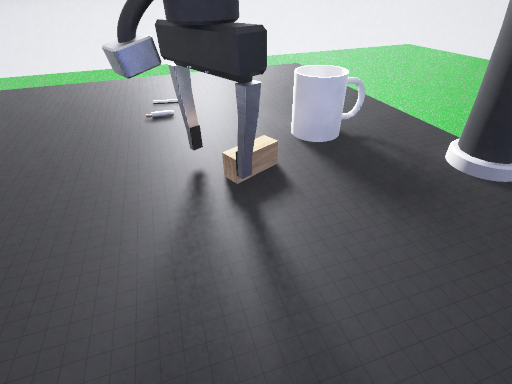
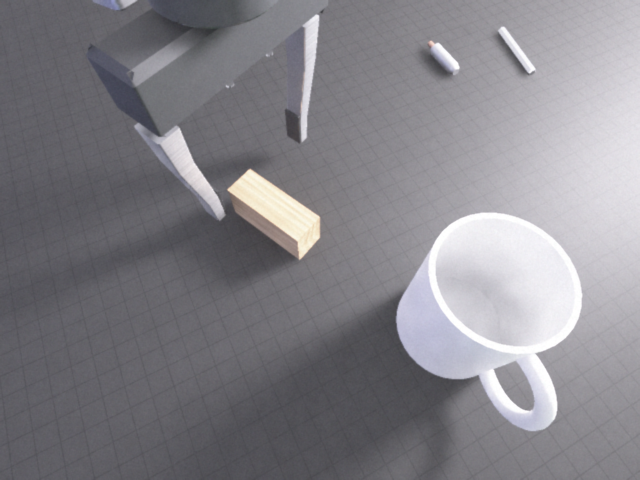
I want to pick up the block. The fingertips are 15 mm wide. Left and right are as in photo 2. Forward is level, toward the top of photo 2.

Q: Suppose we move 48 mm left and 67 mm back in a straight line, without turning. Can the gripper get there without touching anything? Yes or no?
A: No
